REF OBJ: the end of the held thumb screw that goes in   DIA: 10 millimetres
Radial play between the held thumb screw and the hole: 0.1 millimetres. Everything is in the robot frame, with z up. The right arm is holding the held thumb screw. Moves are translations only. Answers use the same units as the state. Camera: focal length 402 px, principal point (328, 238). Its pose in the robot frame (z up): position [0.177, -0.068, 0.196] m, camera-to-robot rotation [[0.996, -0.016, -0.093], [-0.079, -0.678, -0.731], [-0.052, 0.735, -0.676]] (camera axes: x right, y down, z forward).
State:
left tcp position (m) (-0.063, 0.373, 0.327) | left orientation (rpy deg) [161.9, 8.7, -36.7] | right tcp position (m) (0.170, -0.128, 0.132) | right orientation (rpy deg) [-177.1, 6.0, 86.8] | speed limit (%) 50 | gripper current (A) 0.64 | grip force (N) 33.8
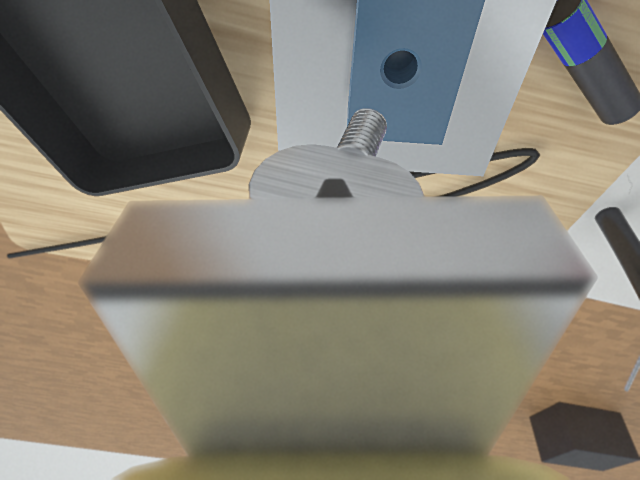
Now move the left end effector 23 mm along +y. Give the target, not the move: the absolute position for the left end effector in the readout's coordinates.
(-0.063, 0.396, 0.327)
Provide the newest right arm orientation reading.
[-177.1, 6.0, 86.8]
